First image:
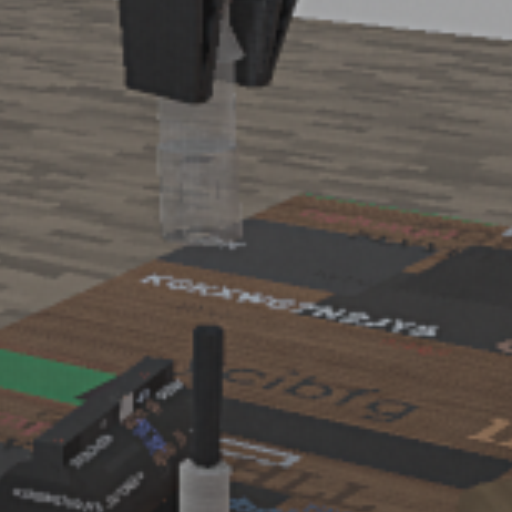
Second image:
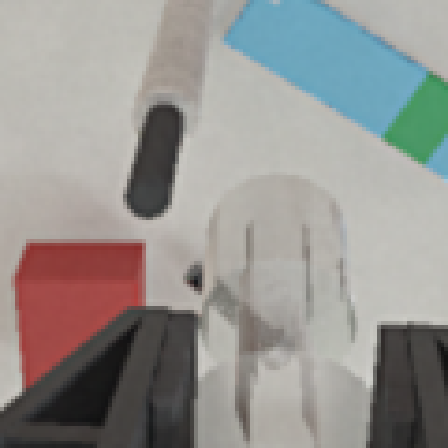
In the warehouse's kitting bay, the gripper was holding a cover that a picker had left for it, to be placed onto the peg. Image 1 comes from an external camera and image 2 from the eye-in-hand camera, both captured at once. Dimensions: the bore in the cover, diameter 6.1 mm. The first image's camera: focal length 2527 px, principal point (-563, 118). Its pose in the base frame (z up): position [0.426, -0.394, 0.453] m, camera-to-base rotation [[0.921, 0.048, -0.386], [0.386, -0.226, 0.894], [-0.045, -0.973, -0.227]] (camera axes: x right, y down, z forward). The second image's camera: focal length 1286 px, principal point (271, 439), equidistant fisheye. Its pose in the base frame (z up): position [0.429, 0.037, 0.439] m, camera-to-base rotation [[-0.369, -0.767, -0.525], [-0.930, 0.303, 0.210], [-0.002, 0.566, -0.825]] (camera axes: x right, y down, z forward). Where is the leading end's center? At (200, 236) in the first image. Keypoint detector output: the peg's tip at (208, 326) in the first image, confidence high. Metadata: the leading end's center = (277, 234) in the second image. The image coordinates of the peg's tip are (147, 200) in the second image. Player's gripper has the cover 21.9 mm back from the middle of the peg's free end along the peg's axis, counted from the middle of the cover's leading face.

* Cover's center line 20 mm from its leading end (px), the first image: (197, 127)
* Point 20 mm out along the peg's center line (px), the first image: (211, 223)
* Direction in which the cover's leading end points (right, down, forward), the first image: [0.09, 0.98, 0.19]
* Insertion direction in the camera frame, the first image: [0.04, 0.97, 0.23]
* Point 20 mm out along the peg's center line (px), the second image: (130, 279)
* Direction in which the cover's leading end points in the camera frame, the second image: [0.00, -0.61, 0.79]
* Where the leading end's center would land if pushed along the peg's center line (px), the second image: (277, 153)
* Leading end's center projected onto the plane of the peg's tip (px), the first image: (198, 353)
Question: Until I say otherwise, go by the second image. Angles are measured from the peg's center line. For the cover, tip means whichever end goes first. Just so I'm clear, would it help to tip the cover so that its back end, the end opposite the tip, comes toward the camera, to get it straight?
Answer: Yes
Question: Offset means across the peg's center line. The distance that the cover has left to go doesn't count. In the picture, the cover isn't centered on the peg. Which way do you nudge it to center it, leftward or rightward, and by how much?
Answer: Leftward, 14 mm
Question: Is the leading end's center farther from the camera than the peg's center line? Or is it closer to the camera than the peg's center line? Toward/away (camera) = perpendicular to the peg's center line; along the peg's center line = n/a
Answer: Closer
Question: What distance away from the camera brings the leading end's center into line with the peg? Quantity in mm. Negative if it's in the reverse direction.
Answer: 8
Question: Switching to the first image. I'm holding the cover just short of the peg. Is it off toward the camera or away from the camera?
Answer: It's off toward the camera.
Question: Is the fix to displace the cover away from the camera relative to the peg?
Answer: Yes
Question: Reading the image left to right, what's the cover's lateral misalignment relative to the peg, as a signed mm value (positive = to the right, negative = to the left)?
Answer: -2 mm
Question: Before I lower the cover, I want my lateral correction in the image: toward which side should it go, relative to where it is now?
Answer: The right.
